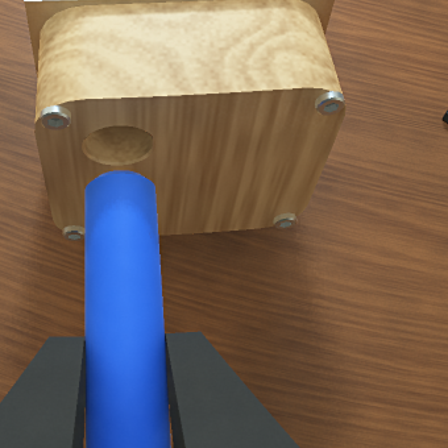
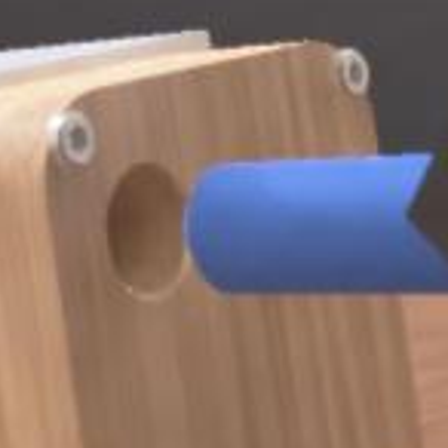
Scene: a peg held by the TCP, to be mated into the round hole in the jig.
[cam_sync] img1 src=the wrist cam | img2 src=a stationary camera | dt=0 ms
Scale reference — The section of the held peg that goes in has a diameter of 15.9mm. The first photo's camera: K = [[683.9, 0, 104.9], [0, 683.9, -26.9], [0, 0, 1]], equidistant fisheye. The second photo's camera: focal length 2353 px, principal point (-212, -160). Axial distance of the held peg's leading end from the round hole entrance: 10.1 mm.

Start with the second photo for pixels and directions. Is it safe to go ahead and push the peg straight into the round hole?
Yes. It's lined up and straight, so guide it straight in.
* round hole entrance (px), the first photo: (118, 146)
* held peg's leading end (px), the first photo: (120, 183)
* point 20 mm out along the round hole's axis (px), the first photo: (121, 221)
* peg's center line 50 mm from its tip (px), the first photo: (126, 400)
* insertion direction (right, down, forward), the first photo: [-0.02, -0.68, 0.73]
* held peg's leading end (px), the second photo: (214, 228)
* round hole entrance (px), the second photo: (150, 230)
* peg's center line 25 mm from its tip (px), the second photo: (387, 225)
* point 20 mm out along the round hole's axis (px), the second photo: (280, 226)
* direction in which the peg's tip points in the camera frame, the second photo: [-0.68, 0.14, 0.72]
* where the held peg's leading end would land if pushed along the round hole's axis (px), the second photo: (150, 230)
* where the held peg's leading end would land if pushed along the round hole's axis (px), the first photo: (118, 146)
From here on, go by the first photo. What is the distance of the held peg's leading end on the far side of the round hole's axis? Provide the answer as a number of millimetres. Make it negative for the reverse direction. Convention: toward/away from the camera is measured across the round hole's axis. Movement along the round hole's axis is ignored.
0.0
